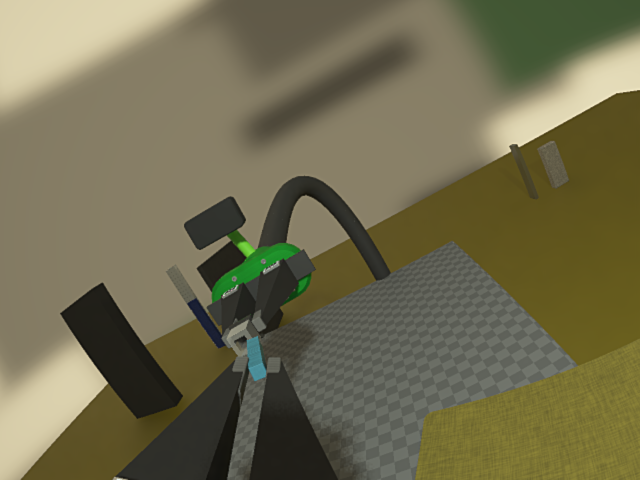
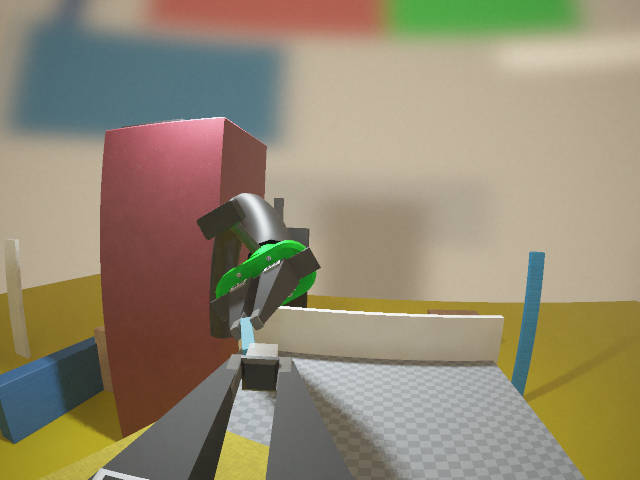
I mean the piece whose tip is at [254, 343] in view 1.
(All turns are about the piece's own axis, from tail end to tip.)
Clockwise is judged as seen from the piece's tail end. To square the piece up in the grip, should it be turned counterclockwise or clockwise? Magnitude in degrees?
Clockwise, 22 degrees
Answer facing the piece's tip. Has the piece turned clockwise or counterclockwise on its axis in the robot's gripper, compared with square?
Clockwise
